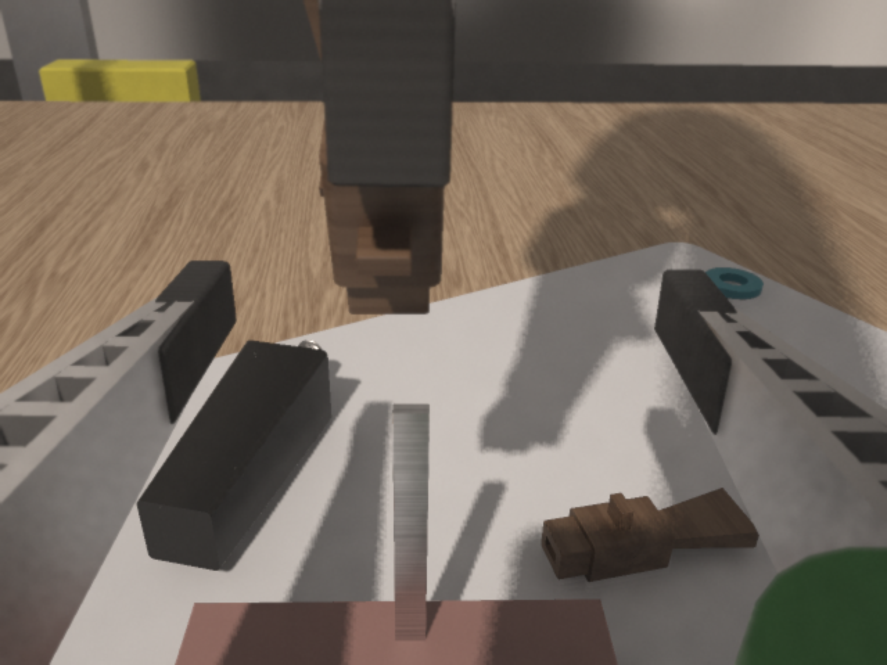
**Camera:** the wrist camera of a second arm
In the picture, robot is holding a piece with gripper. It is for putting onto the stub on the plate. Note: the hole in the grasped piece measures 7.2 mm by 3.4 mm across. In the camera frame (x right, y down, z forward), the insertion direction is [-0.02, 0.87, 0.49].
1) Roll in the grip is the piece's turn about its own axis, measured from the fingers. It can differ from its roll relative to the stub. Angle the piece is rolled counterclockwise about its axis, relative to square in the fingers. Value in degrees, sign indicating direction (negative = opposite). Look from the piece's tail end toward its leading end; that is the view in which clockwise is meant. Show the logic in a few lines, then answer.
Across its leading end, its midline runs from [350, 294] to [429, 294]
Square in the fingers, that would run from [350, 294] to [429, 294]
So it's rolled about 0°
=> 0
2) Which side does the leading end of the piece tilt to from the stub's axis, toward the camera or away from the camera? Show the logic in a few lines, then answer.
If it were straight, the piece would be seen about 63° from end-on
It's seen about 44° from end-on
Its tail end leans 63 - 44 = 19° toward the camera, so its leading end points away from the camera
=> Away
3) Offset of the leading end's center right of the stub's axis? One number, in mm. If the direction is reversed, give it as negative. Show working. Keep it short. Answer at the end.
Leading end at [389, 294], stub at [411, 408]
Gap along the axis ≈ 21.8 mm
Pushed straight on, it lands at [391, 401]
Its miss has a component of 19.9 px left
Scale that way ≈ 5.55 px/mm
Offset = 19.9 / 5.55 = 3.6 mm
=> -3.6
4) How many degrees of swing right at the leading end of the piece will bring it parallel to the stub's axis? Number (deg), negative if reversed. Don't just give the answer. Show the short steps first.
Leading end at [389, 294]
20 mm back along its center line: [386, 200]
If it were straight, that would be at [388, 178]
The difference has a component of 2.0 px left
At about 6.65 px/mm, that's 2.0 / 6.65 = 0.3 mm
Its tail end leans asin(0.3 / 20) = 1° that way, so its leading end points right
=> -1
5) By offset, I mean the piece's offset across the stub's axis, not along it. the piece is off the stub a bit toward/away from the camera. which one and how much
away, 2.3 mm
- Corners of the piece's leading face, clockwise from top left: [351, 274], [429, 274], [429, 315], [348, 315]
